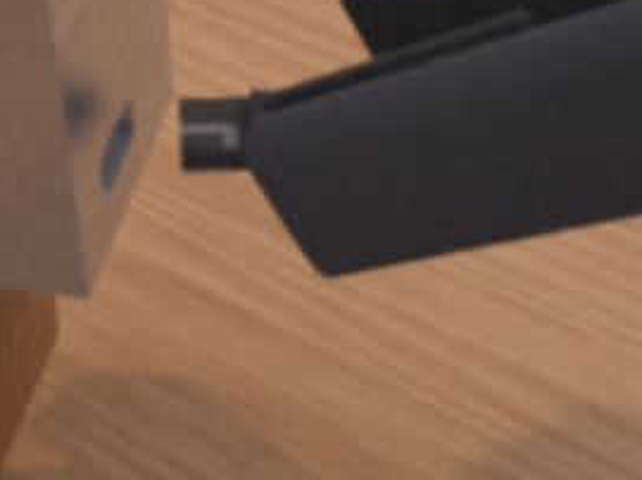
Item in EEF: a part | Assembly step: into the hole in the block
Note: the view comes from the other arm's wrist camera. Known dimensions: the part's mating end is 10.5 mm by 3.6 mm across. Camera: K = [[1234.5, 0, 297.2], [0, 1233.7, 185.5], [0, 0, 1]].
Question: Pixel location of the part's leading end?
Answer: (179, 135)
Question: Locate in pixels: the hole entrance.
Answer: (117, 146)
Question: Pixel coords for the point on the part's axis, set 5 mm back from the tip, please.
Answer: (224, 133)
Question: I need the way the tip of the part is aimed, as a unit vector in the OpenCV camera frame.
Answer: [-0.99, 0.03, -0.10]
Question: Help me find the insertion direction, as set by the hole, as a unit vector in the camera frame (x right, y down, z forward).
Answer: [-0.99, -0.12, 0.11]
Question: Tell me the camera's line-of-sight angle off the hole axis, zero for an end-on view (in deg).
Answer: 75 deg
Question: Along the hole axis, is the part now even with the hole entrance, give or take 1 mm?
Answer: No
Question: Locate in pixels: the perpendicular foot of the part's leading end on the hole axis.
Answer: (169, 152)
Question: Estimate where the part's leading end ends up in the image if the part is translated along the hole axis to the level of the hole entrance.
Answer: (129, 129)
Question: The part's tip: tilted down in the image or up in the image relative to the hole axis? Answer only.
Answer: Down
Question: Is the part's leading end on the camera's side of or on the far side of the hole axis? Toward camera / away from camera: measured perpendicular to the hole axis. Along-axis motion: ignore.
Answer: Far side
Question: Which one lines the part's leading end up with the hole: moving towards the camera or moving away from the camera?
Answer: Towards
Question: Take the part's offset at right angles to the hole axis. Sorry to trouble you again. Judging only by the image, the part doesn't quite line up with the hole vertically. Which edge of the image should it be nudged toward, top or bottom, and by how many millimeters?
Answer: Bottom, 2.0 mm
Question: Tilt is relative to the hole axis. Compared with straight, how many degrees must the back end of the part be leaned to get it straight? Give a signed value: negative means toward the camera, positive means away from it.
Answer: -12°
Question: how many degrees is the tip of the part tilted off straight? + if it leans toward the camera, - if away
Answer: +12°
